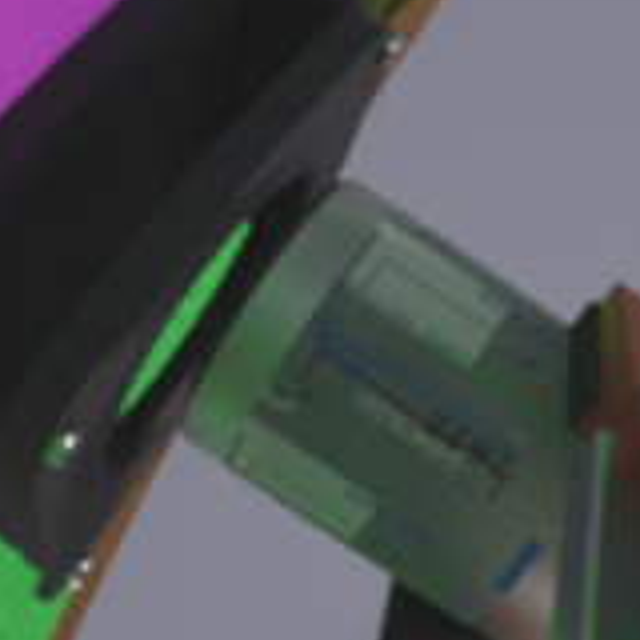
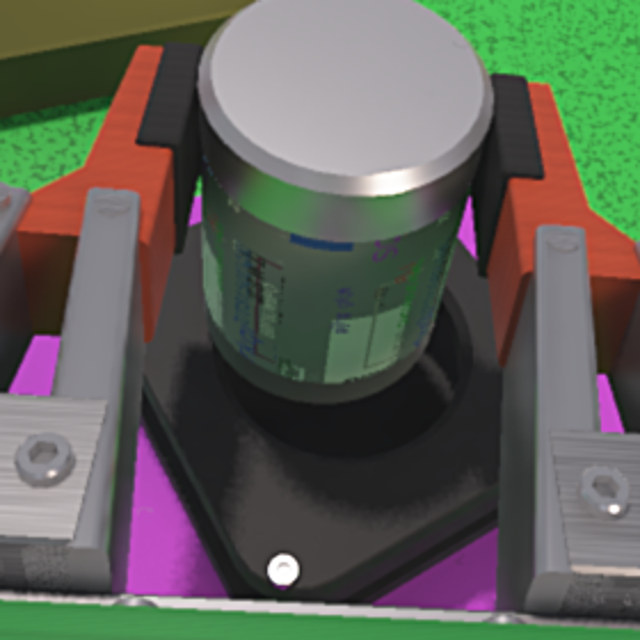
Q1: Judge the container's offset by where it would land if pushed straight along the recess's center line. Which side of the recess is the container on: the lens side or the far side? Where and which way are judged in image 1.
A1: the far side

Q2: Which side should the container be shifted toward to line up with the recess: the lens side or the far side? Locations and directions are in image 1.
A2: the lens side

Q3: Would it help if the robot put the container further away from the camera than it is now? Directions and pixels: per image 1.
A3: No

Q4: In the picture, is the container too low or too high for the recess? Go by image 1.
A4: It's too high in the picture.
